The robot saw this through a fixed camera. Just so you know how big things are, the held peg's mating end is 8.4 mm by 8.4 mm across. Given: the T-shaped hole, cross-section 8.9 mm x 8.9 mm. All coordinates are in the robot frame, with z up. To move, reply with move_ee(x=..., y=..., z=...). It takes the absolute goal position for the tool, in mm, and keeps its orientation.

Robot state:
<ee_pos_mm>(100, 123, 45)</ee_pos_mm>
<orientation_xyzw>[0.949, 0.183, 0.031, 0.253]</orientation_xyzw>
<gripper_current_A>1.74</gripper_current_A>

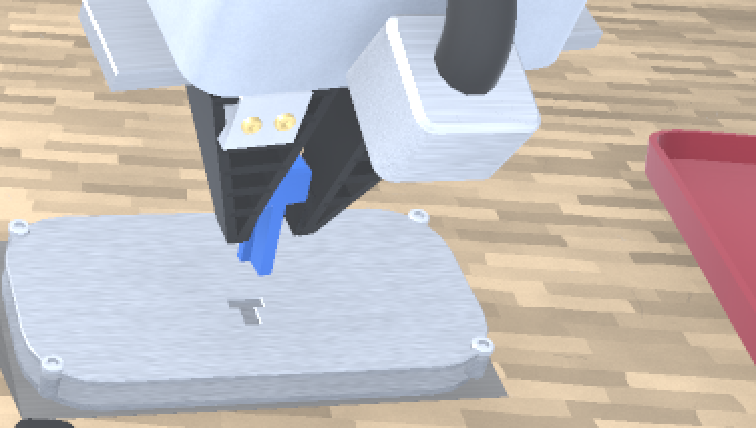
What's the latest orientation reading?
[0.949, 0.183, 0.031, 0.253]
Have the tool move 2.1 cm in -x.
move_ee(x=79, y=123, z=45)
